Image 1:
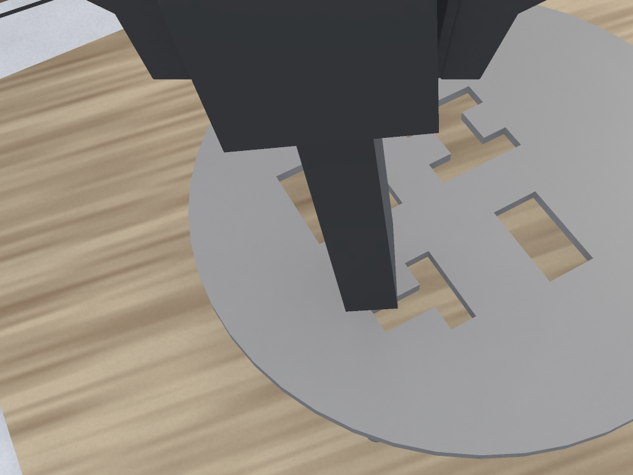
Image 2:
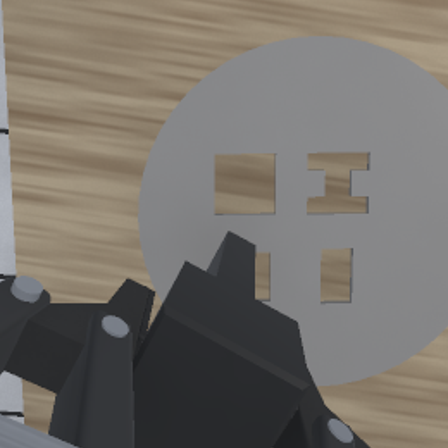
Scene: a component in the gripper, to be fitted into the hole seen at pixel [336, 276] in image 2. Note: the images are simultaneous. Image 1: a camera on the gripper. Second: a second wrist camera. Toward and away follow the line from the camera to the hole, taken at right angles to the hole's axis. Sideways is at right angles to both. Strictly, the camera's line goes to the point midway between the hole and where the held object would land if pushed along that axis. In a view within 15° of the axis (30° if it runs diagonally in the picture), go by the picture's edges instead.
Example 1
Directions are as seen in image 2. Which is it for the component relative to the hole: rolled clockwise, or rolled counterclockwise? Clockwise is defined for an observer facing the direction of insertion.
clockwise
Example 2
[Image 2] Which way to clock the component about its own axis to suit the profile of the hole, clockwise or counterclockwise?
counterclockwise
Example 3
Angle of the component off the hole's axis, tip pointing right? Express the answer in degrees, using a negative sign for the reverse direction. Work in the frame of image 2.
5
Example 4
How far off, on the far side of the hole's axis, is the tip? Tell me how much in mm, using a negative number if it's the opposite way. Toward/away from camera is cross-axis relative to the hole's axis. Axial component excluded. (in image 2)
-24.4
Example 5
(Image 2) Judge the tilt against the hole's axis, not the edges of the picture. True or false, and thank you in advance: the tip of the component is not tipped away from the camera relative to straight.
False
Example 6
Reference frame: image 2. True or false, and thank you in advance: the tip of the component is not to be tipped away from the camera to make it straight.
True
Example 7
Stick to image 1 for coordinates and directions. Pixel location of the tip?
(370, 266)
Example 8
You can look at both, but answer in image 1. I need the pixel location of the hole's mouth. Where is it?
(542, 234)
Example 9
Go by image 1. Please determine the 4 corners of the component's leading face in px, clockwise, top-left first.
(344, 227), (393, 223), (397, 308), (345, 311)
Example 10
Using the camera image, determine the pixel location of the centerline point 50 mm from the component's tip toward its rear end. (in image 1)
(339, 115)
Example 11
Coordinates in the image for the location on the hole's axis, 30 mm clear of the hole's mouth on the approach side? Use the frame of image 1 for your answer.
(573, 150)
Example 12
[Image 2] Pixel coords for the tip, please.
(228, 262)
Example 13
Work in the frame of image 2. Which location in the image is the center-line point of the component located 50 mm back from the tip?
(216, 321)
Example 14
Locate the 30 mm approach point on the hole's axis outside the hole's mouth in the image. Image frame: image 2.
(362, 308)
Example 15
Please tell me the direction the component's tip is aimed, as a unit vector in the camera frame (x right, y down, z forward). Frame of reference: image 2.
[0.10, -0.11, 0.99]
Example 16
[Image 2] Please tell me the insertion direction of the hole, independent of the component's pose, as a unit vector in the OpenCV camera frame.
[0.00, -0.11, 0.99]
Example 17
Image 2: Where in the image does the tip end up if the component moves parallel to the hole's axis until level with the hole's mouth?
(227, 255)
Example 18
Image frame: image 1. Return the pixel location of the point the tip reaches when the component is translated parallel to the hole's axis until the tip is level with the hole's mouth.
(370, 285)
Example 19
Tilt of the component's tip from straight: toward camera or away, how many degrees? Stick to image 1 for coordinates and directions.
Away, 4°
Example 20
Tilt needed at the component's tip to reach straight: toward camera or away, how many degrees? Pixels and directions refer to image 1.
Toward, 4°
